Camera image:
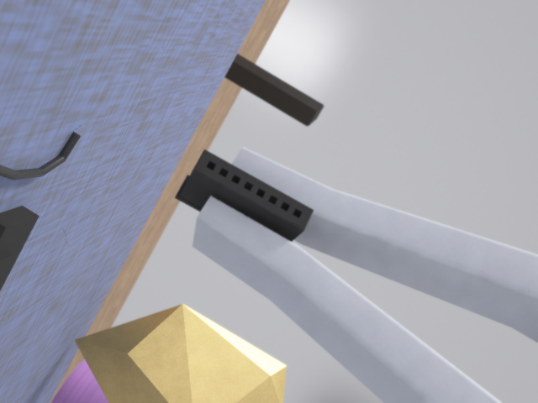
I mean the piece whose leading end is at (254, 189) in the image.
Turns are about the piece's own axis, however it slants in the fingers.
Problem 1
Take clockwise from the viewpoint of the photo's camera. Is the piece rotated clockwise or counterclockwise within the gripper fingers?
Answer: counterclockwise

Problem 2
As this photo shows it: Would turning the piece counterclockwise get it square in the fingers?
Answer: no

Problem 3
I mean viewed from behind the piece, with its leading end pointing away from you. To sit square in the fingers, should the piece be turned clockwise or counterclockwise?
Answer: counterclockwise

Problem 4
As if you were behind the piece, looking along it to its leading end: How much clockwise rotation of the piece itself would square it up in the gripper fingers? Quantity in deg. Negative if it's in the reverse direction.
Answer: -4
